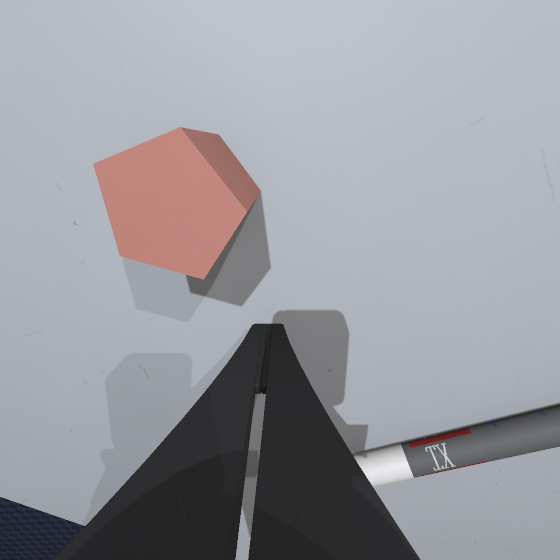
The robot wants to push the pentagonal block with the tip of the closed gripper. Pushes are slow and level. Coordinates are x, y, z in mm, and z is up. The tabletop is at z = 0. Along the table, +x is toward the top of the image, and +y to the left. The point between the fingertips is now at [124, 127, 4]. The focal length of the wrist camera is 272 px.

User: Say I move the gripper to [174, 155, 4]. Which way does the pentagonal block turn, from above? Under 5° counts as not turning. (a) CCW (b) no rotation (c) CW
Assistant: c
